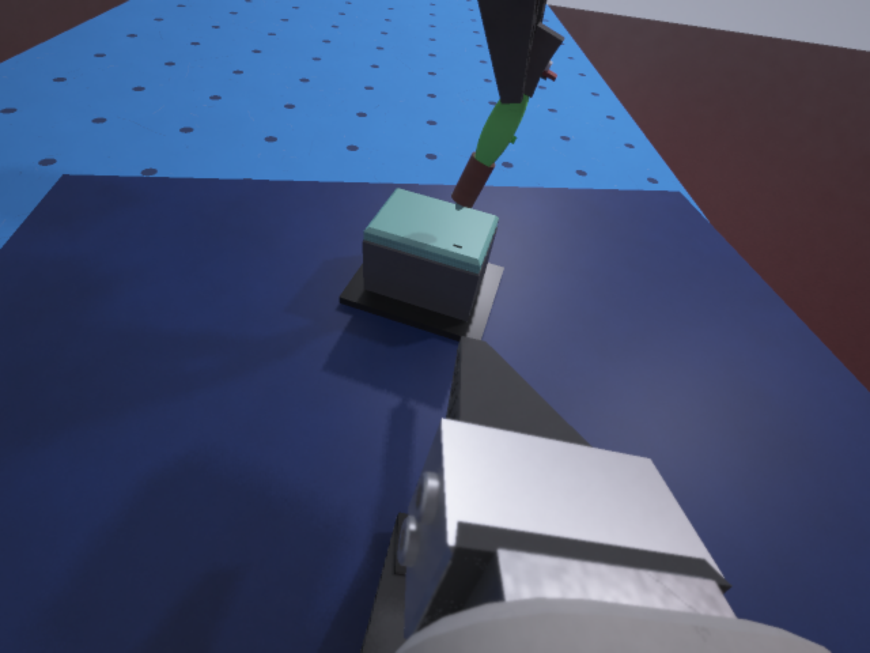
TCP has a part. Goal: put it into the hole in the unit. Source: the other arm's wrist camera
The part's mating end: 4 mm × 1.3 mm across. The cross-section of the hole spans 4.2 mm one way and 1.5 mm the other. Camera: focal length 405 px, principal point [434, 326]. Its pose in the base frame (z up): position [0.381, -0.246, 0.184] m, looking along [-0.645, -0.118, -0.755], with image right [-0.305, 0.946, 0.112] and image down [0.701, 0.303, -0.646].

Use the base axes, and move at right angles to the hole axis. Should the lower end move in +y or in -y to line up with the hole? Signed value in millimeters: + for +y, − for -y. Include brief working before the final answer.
Move right ≈ 3.1 mm, along [-0.17, 0.99, 0.00]
Move away from the camera ≈ -9.8 mm, along [-0.99, -0.17, 0.00]
y: 3.1 × 0.99 + -9.8 × -0.17 = 4.7 mm
=> 4.7
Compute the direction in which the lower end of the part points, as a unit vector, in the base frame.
[-0.02, -0.27, -0.96]
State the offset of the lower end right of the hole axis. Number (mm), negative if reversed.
-3.1
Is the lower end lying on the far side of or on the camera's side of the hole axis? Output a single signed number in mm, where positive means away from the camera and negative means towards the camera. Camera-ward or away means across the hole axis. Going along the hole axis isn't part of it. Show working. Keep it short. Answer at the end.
Lower end at [457, 209], hole at [457, 246]
Gap along the axis ≈ 11.2 mm
Pushed straight in, it lands at [453, 231]
Its miss has a component of 13.7 px away from the camera
Scale that way ≈ 1.4 px/mm
Offset = 13.7 / 1.4 = 9.8 mm
=> 9.8
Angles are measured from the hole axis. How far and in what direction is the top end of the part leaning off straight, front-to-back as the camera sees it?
4° toward the camera
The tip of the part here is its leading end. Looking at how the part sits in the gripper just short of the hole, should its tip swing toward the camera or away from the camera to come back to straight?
Its tip should swing 4° toward the camera.
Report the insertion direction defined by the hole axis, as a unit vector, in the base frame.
[0.00, 0.00, -1.00]
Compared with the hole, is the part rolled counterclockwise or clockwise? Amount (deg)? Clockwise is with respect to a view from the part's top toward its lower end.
Hard to tell from this view: probably between 27° clockwise and 27° counterclockwise. A closer look or another angle would help.
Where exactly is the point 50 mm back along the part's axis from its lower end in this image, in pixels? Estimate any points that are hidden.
[517, 95]
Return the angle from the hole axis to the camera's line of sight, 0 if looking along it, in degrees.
53°
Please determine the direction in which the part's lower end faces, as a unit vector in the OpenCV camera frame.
[-0.36, 0.53, 0.77]
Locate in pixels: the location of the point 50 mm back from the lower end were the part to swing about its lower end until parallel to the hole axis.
[480, 78]
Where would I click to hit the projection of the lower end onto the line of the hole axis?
[461, 224]
